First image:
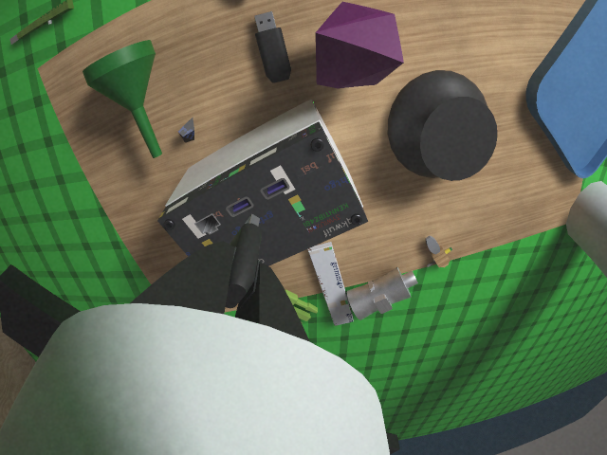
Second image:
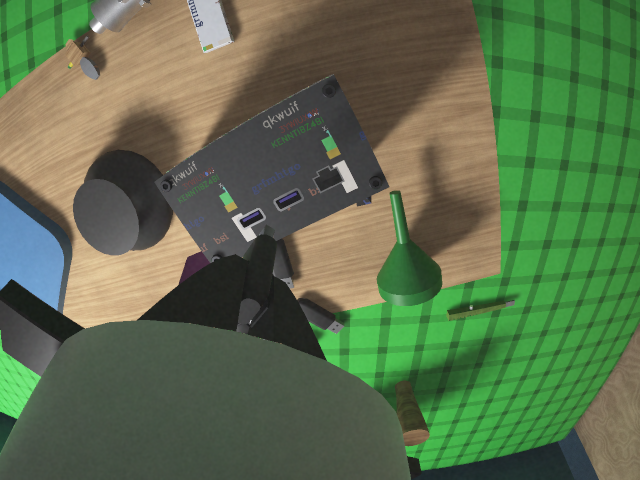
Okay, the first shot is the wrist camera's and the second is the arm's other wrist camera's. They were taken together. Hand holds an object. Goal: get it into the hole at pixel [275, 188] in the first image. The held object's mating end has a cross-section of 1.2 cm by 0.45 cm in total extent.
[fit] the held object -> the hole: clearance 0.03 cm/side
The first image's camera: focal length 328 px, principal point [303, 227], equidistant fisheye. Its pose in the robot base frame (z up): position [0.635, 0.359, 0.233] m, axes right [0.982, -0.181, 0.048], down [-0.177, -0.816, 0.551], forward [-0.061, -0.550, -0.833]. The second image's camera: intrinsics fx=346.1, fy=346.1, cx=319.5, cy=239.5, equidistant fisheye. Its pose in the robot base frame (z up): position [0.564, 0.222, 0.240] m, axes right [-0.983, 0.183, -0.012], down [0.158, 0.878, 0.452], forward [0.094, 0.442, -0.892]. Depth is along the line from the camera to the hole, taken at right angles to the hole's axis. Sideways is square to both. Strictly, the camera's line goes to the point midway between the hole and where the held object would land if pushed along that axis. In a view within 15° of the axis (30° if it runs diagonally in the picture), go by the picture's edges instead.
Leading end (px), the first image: [249, 225]
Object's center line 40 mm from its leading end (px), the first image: [235, 280]
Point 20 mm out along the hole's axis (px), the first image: [273, 207]
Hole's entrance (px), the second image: [251, 219]
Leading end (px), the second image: [263, 236]
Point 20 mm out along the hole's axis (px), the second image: [243, 236]
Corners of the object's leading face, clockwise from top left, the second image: [266, 224], [275, 229], [260, 248], [252, 243]
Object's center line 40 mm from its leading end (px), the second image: [249, 295]
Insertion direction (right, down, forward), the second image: [0.01, -0.45, 0.89]
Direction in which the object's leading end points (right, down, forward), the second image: [-0.02, -0.50, 0.86]
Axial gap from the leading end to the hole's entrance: 0.029 m
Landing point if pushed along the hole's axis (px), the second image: [272, 211]
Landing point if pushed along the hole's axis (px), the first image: [254, 196]

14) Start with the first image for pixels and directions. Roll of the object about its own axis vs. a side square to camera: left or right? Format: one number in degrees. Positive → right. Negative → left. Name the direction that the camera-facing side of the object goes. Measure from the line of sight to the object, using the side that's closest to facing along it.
19

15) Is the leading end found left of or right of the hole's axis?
Left

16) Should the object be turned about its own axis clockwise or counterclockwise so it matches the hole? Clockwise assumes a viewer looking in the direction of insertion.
Clockwise

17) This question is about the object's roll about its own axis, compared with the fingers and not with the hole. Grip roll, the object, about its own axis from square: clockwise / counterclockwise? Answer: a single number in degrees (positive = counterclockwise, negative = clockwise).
0

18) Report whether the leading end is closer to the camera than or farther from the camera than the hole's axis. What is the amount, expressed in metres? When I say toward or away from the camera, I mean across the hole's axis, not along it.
Farther, 0.006 m

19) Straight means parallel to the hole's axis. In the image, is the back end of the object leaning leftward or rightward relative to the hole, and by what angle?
Leftward, 2°

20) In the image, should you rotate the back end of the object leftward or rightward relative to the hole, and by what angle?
Rightward, 2°

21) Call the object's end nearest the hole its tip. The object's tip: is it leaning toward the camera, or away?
away

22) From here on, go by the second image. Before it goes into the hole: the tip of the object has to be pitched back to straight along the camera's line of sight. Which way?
Away from the lens

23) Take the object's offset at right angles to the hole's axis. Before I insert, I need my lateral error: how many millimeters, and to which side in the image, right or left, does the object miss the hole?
9 mm, right

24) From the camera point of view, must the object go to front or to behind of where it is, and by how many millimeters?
To behind, 8 mm

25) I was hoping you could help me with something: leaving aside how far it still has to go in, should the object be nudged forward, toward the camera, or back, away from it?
back
